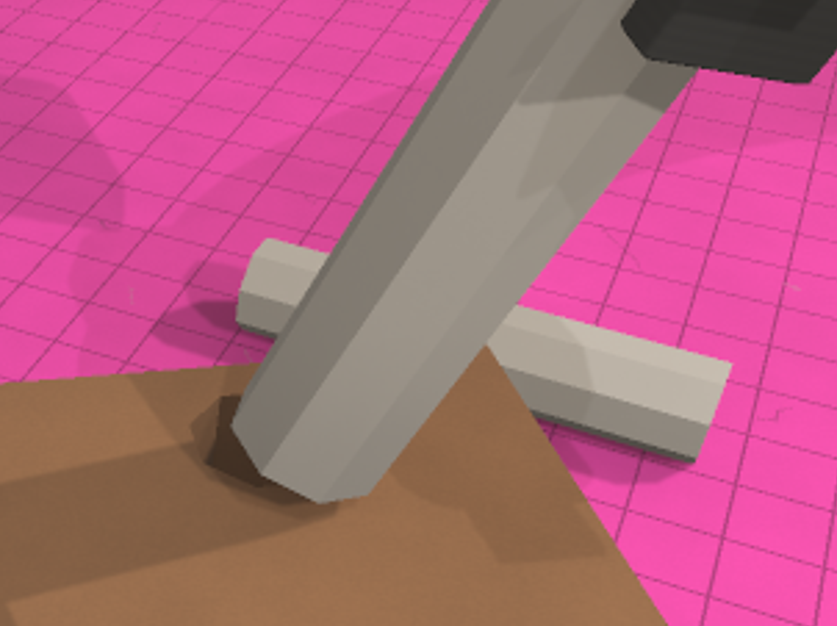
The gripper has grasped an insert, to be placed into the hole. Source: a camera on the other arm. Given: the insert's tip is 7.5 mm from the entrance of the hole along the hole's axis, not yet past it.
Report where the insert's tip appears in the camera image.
(305, 441)
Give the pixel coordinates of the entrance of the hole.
(267, 437)
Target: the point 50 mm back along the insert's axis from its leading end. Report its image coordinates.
(490, 176)
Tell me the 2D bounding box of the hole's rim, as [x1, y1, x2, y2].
[191, 392, 344, 486]
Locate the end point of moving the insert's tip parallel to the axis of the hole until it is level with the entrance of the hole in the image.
(298, 479)
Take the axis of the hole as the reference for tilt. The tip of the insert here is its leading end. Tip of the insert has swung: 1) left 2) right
1
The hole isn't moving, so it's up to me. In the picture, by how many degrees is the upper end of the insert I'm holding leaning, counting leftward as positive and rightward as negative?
-19°
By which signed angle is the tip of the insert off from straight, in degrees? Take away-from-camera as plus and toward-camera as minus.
+4°
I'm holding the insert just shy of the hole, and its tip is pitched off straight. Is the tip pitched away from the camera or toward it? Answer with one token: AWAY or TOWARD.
AWAY
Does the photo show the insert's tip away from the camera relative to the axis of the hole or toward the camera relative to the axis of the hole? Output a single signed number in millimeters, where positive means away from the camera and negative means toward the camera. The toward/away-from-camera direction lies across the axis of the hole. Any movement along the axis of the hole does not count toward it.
-9
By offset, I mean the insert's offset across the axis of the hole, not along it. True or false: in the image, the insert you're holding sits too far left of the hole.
False
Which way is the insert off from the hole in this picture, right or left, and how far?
Right, 6 mm
